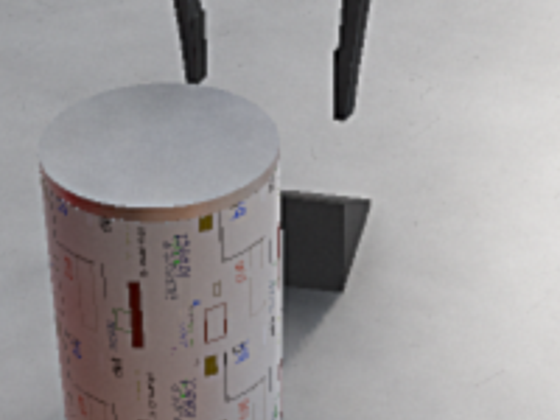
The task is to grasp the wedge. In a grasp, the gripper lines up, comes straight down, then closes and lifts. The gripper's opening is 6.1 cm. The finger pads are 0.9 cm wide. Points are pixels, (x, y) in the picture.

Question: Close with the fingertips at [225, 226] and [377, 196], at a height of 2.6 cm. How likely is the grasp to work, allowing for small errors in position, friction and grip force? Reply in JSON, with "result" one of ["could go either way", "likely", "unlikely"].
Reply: {"result": "could go either way"}
